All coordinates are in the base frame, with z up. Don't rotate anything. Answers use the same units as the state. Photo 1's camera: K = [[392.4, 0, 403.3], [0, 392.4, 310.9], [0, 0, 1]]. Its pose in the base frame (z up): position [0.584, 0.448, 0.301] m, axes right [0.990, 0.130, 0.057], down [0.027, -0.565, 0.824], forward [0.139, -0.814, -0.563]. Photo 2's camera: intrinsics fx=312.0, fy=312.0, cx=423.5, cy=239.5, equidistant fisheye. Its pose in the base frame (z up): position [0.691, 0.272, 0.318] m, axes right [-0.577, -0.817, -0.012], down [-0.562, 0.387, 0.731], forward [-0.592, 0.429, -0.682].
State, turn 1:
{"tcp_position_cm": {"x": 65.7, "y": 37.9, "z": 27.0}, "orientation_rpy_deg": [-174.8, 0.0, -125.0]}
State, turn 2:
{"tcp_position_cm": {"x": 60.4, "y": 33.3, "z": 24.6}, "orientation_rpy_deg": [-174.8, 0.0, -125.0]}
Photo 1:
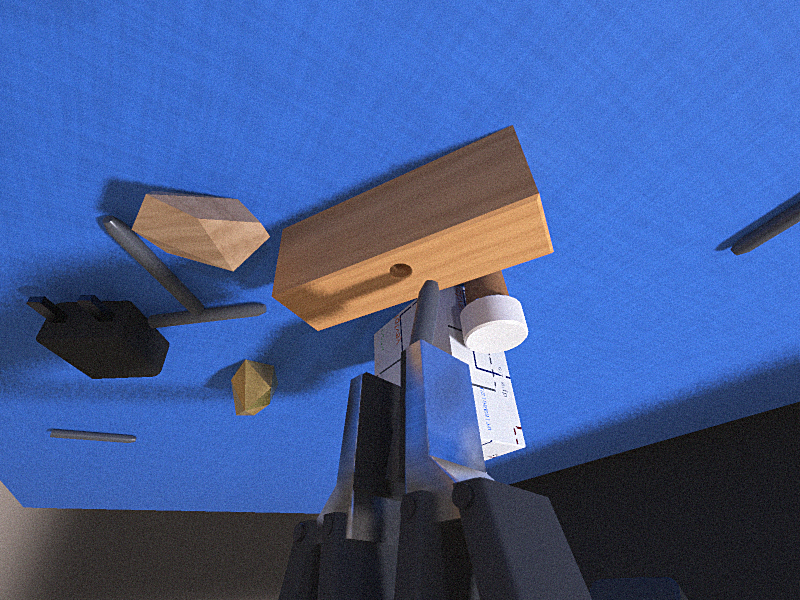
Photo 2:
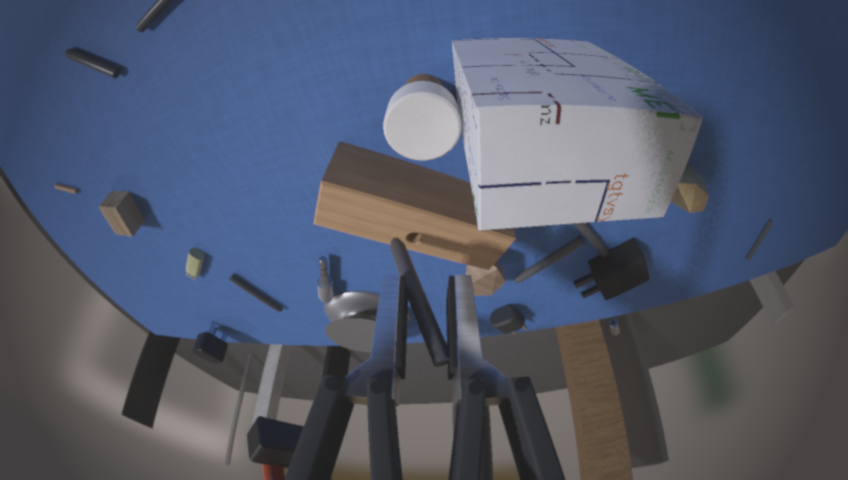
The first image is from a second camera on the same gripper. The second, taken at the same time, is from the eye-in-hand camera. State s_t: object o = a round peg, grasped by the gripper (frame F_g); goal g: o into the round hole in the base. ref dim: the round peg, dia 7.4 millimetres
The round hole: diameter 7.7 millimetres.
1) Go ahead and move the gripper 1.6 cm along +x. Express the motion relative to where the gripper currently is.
{"x": 1.6, "y": 0.0, "z": 0.0}

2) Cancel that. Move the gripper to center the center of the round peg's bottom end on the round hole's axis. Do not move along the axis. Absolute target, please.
{"x": 59.4, "y": 32.9, "z": 24.6}
